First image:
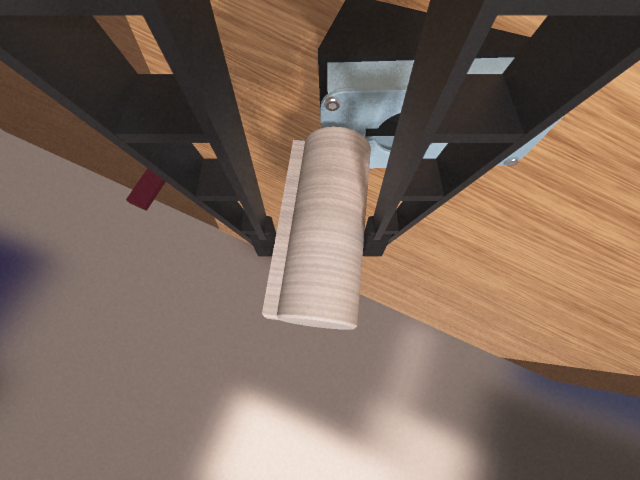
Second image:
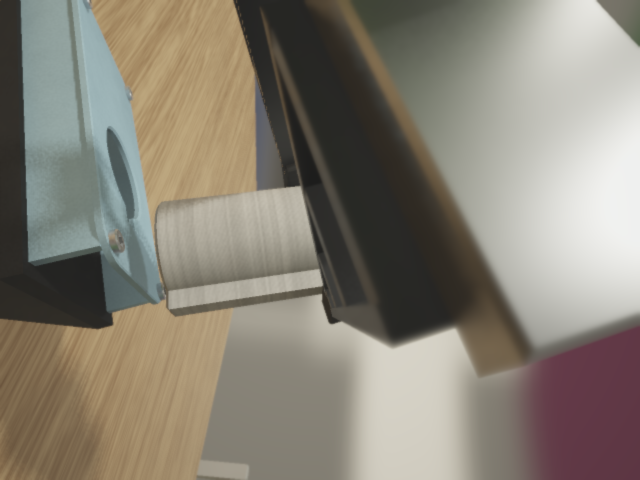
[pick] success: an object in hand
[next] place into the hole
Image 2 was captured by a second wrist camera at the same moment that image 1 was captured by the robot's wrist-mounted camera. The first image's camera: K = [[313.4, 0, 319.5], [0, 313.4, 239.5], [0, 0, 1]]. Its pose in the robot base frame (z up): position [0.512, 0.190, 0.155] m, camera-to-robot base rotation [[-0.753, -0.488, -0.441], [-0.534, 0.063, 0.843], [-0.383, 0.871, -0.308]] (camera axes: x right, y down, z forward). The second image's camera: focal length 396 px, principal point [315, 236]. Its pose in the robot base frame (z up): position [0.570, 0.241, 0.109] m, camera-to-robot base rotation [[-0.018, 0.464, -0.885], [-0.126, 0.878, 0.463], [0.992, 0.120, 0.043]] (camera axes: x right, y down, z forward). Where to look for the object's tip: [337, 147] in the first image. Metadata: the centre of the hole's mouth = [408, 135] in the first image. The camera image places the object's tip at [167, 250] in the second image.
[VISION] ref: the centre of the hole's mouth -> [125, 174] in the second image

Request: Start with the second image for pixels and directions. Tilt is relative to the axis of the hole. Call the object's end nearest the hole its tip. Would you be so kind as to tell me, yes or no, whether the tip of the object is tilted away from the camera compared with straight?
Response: Yes

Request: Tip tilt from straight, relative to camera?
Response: 3.7° away from the camera.

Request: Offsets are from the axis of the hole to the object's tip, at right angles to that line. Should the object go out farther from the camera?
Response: Yes

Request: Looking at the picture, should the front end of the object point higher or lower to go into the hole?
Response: lower

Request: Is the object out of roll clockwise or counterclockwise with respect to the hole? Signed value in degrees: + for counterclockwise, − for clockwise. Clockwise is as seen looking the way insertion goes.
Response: -1.8

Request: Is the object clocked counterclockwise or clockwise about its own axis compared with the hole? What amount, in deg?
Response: clockwise, 1.8°
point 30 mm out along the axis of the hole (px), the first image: [415, 187]
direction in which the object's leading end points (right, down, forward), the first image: [0.12, -0.93, 0.34]
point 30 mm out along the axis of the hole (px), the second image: [208, 158]
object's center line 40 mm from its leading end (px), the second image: [290, 234]
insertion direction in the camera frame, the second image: [-0.95, 0.24, -0.20]
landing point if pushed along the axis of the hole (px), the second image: [133, 258]
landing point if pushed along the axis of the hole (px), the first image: [337, 130]
